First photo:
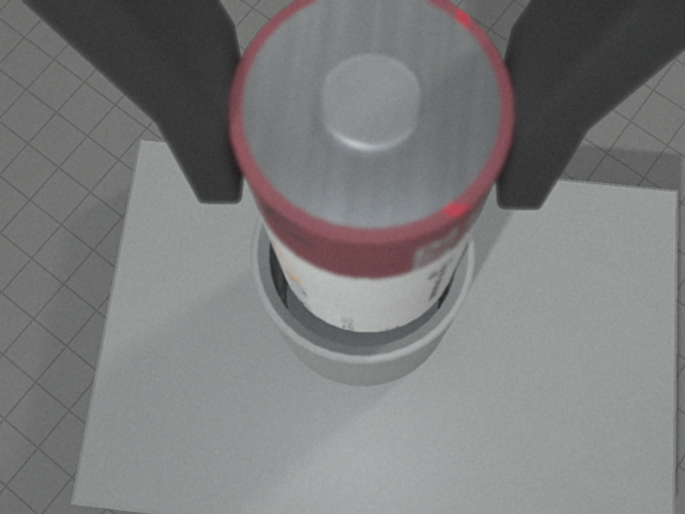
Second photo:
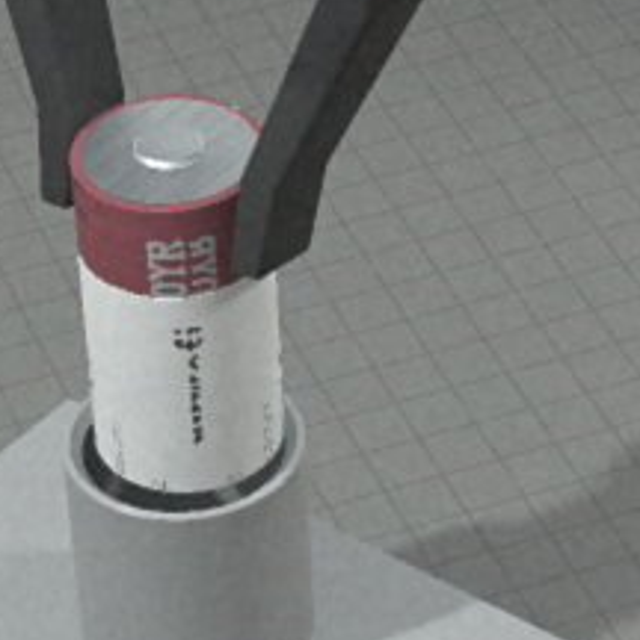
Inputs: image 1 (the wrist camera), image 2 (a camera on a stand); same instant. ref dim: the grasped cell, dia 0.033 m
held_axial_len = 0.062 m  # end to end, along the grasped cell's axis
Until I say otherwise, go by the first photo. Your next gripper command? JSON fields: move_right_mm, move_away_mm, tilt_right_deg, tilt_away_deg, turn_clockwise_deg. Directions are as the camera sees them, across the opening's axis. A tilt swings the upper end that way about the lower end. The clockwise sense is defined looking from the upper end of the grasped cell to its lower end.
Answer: {"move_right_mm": -1.0, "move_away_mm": -0.6, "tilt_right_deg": 0, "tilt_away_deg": 0, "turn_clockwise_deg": 0}
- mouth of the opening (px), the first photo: (362,250)
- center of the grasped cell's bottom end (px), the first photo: (367,245)
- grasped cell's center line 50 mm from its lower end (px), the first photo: (370,141)
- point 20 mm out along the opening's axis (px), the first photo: (362,219)
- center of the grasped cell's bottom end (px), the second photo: (189,432)
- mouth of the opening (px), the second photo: (183,437)
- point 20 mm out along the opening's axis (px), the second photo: (176,349)
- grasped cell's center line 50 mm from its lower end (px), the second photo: (172,203)
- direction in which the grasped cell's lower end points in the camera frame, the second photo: [0.07, 0.79, 0.61]
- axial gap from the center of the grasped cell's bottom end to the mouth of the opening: 1.3 mm
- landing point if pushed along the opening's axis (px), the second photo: (189,437)
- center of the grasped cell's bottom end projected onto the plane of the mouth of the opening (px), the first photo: (367,247)

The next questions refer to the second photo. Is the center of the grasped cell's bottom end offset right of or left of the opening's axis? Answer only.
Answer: right
